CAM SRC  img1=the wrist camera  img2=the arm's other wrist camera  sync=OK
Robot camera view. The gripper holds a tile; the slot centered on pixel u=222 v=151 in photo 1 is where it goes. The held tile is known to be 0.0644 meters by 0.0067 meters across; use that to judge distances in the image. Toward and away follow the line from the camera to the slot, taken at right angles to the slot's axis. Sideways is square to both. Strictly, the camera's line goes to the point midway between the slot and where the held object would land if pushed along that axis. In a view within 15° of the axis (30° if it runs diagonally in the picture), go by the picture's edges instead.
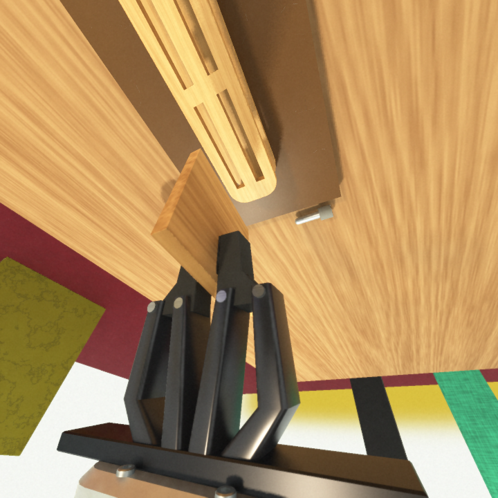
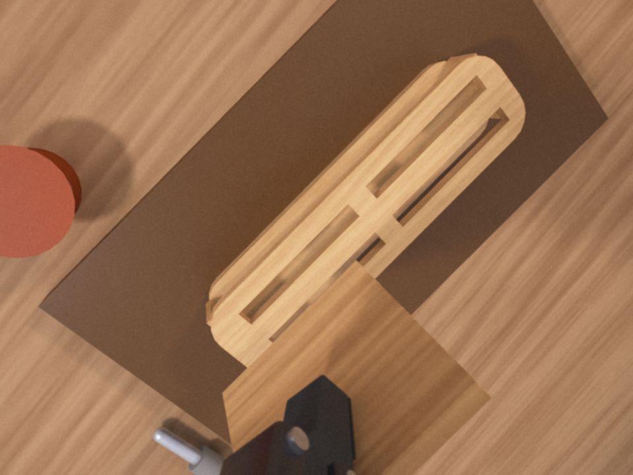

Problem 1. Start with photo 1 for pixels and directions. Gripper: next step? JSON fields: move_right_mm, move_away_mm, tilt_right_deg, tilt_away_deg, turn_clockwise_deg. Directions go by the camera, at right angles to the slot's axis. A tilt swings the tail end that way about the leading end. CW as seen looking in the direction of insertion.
{"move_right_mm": -10.5, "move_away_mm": -9.3, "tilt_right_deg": -4, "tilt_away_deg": 3, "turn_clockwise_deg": 0}

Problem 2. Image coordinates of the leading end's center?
(223, 196)

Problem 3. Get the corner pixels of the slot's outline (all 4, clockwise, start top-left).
(193, 107), (202, 102), (245, 186), (237, 189)

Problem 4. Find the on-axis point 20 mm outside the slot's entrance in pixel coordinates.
(217, 163)

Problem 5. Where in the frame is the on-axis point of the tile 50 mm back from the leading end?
(215, 249)

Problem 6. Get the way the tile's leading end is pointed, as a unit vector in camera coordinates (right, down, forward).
[-0.01, -0.69, 0.72]

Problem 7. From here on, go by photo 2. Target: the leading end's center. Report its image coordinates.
(295, 332)

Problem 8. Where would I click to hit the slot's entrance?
(299, 264)

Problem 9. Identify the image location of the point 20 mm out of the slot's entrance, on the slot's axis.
(309, 280)

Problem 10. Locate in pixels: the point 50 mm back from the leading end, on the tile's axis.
(342, 427)

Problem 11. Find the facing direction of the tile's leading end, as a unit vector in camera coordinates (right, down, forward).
[-0.28, -0.31, 0.91]

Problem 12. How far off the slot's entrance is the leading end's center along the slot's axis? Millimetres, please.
42.3 mm

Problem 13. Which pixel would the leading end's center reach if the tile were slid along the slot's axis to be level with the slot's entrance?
(276, 289)

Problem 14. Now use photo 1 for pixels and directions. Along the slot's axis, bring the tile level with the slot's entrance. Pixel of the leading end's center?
(231, 167)
